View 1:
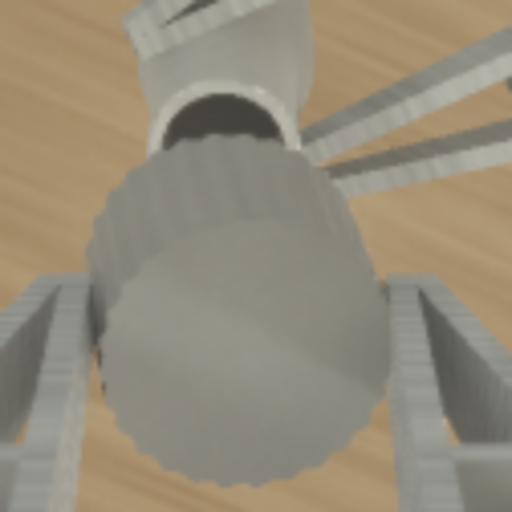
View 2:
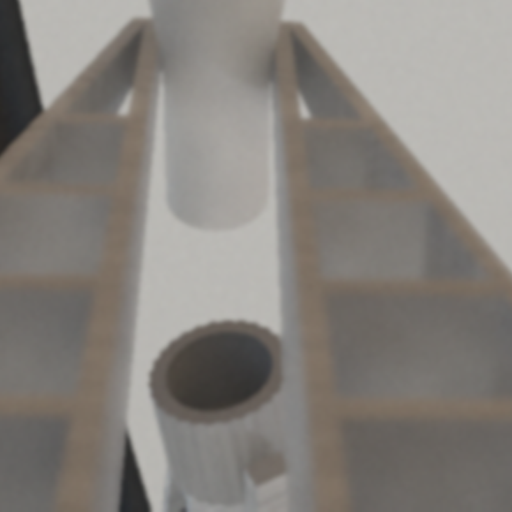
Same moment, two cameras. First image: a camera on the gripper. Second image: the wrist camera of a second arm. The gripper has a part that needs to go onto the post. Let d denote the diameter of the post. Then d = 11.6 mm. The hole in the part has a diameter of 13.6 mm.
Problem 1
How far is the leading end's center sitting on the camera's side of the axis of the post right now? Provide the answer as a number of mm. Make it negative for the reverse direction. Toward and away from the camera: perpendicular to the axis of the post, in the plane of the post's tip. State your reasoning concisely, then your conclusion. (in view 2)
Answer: View 2: leading end at (219, 369), post at (217, 197)
View 1: leading end at (223, 261), post at (223, 154)
Let g be the gap along the axis, d the offset away from view 2's camera, and s the offset to the right in view 2
s ≈ 0.2 mm
In view 2 it looks 21.0 mm out along the axis: 0.76 g - 0.65 d = 21.0
In view 1 it looks 0.3 mm across the axis (right is positive): -0.91 d + 0.42 s = 0.3
Solving: g = 27.4 mm, d = -0.2 mm
=> 0.2
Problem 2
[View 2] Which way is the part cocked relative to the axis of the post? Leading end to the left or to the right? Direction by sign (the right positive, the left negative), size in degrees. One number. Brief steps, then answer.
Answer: Leading end at (219, 369)
10 mm back along its center line: (231, 428)
If it were straight, that would be at (219, 425)
The difference has a component of 12.8 px to the right
At about 7.85 px/mm, that's 12.8 / 7.85 = 1.6 mm
Its tail end leans asin(1.6 / 10) = 9° that way, so its leading end points to the left
=> -9
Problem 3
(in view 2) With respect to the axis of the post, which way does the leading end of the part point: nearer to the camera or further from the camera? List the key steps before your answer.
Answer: Leading end at (219, 369)
10 mm back along its center line: (231, 428)
If it were straight, that would be at (219, 425)
The difference has a component of 3.5 px nearer to the camera
At about 6.26 px/mm, that's 3.5 / 6.26 = 0.6 mm
Its tail end leans asin(0.6 / 10) = 3° that way, so its leading end points further from the camera
=> further
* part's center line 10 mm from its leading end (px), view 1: (241, 328)
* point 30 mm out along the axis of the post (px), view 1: (219, 271)
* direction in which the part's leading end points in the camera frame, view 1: [-0.17, -0.36, 0.92]
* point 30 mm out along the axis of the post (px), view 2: (217, 383)
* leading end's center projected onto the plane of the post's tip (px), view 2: (219, 198)
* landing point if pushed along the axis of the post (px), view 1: (226, 156)
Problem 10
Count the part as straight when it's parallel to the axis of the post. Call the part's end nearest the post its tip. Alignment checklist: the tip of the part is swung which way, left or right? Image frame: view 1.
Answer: left
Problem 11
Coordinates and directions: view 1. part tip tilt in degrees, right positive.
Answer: -7
